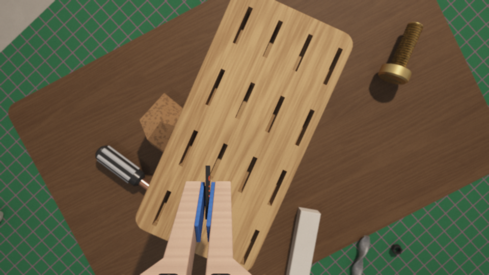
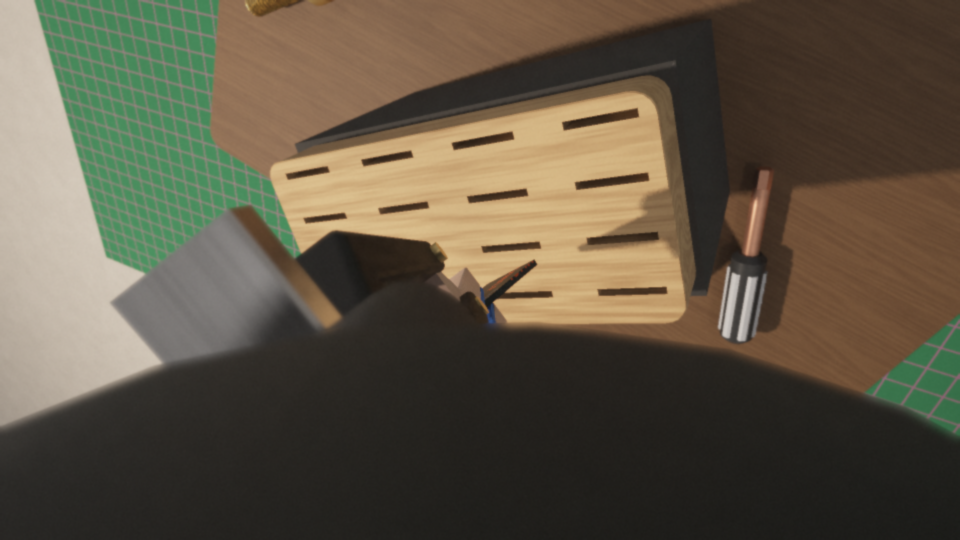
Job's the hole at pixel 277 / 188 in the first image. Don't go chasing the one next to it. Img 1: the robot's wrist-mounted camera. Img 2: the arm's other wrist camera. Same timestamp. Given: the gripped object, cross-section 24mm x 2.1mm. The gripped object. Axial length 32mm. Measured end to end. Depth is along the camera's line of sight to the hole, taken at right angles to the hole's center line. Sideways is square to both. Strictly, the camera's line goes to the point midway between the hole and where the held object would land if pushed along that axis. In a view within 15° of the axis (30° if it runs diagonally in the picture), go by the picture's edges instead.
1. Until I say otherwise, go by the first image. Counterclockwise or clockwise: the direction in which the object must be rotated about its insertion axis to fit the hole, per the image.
clockwise
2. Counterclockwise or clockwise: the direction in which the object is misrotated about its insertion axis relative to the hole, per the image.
counterclockwise
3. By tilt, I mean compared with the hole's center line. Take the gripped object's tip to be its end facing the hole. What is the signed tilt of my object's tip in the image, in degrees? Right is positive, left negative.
-6°
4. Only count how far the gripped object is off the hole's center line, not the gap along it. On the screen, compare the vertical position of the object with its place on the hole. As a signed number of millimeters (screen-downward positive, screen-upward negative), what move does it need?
+5.3 mm
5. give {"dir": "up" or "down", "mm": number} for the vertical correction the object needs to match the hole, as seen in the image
{"dir": "down", "mm": 5.3}
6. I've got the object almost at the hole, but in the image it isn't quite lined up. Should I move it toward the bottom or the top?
bottom
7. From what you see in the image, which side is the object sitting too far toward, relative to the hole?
The left
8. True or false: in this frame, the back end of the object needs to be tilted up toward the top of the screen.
False
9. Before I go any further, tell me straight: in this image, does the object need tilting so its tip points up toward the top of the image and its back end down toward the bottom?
Yes
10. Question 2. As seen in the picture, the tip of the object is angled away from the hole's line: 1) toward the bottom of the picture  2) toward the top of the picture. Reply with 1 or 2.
1
